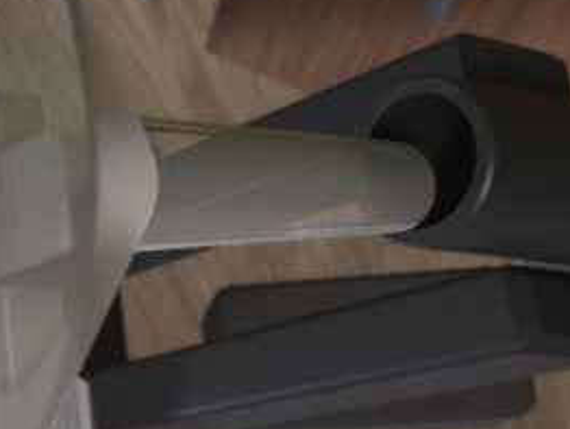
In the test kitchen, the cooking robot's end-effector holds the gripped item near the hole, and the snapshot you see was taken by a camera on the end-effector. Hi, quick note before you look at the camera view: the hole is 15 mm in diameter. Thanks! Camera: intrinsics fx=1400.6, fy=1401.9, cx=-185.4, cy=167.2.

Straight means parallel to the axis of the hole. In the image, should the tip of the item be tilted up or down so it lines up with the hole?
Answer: down
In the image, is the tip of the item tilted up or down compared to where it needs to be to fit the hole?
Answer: up
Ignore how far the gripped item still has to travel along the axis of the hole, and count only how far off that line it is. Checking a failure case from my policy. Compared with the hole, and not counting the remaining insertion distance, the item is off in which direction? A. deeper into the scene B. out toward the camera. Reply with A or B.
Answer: A
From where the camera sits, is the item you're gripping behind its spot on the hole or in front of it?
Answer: Behind
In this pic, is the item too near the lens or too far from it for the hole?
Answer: Too far
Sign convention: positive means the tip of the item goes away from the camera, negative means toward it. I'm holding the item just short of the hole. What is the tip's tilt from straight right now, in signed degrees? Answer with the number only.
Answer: 14
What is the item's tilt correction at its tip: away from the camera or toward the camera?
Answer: The tip needs 14° toward the camera.
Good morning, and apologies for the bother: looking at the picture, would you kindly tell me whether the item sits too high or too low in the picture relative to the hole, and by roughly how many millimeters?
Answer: Too low, by 3.2 mm
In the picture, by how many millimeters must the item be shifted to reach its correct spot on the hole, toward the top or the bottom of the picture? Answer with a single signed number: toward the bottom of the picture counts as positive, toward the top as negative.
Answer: -3.2 mm
